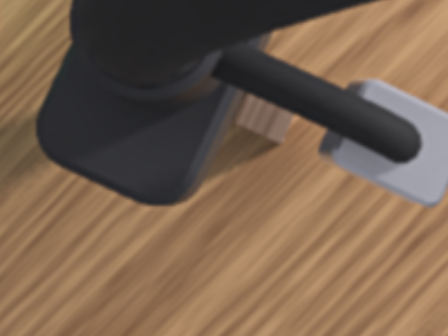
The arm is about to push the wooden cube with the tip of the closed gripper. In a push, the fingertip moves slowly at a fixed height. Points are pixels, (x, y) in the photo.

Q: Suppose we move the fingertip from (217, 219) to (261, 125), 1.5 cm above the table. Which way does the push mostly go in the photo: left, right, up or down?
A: up

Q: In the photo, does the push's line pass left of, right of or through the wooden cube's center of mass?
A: Through it

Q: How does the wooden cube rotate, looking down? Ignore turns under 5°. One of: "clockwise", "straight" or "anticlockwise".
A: straight
